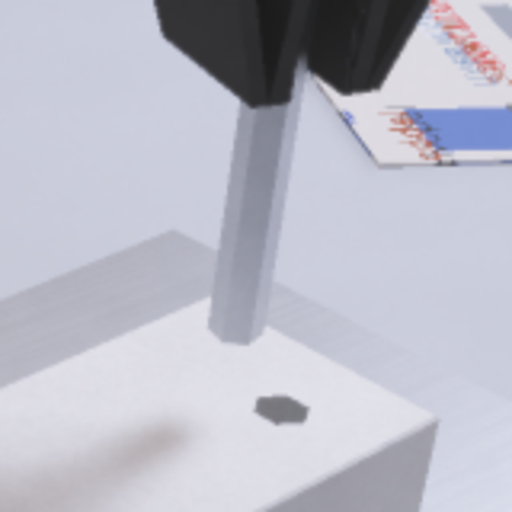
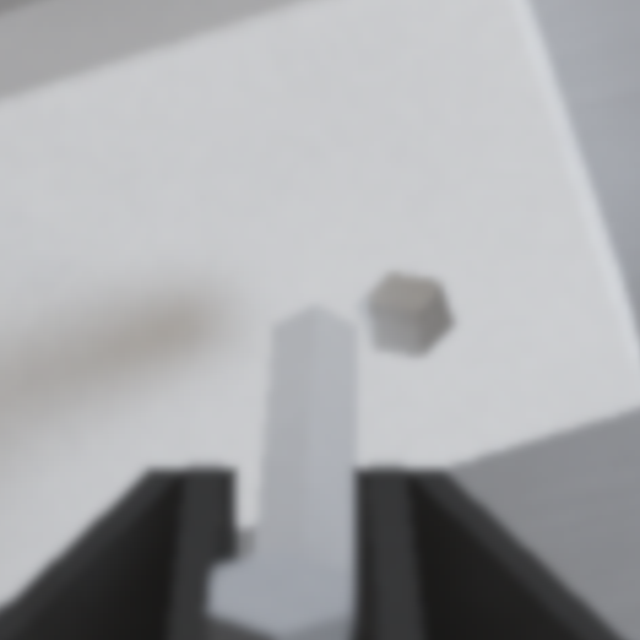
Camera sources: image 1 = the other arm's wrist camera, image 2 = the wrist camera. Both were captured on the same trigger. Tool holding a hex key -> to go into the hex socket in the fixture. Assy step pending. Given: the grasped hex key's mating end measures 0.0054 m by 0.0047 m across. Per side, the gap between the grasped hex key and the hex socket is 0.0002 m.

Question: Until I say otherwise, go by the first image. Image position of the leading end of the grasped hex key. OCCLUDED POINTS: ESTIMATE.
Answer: [235, 333]

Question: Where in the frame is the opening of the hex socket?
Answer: [281, 409]

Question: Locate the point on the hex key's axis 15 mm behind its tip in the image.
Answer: [255, 199]

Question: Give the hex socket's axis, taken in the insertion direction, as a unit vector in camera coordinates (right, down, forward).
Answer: [-0.02, 0.85, 0.53]

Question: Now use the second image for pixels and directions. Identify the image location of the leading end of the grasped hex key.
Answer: [315, 344]

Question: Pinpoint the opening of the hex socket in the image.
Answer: [406, 315]

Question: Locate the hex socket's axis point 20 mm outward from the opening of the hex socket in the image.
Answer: [420, 480]

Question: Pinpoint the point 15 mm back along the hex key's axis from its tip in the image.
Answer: [308, 486]

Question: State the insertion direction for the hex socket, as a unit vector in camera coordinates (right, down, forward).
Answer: [0.00, -0.37, 0.93]

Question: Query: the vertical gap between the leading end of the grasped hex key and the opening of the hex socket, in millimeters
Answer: 8.6

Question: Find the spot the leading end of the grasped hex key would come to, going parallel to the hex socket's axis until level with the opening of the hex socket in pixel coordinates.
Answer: [314, 280]

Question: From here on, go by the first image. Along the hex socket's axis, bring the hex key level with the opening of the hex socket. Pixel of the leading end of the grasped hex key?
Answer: [223, 407]

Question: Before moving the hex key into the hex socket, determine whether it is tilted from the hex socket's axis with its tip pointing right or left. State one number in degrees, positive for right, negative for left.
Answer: 0

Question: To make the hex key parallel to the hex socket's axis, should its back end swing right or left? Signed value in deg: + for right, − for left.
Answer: 0

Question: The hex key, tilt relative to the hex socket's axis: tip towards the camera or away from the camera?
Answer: Away

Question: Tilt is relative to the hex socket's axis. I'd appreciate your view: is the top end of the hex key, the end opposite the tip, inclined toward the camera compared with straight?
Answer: Yes

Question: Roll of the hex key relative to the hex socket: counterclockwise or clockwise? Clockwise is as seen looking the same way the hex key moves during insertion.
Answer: Clockwise

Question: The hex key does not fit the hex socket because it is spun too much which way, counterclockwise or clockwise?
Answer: clockwise

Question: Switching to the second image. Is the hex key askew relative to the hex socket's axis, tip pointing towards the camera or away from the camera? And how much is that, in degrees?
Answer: 2° towards

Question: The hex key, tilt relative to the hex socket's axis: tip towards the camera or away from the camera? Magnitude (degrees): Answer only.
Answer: 2° towards
